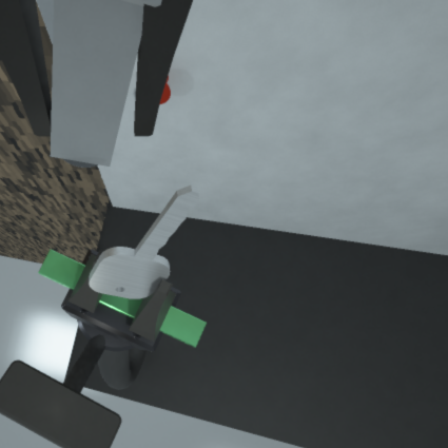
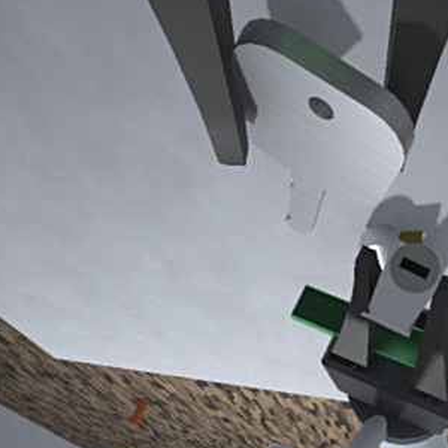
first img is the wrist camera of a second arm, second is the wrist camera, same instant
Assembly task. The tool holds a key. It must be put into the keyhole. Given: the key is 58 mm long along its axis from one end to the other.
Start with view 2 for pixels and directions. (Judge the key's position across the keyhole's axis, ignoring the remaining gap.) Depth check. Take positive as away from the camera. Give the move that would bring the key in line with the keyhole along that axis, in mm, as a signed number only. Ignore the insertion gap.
-3.2
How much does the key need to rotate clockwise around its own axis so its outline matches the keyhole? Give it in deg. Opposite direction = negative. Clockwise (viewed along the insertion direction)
0
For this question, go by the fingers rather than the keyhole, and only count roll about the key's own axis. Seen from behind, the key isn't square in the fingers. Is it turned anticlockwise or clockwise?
clockwise
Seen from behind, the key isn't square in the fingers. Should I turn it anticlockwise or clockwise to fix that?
anticlockwise
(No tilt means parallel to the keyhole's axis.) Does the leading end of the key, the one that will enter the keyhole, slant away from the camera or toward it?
away
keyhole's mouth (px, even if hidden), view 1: [81, 147]
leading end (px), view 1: [194, 189]
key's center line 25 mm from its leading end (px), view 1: [151, 245]
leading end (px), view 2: [298, 226]
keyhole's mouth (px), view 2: [414, 268]
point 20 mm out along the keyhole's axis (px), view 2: [434, 230]
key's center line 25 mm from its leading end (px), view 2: [307, 184]
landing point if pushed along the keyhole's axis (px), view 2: [298, 231]
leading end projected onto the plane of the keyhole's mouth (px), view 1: [199, 181]
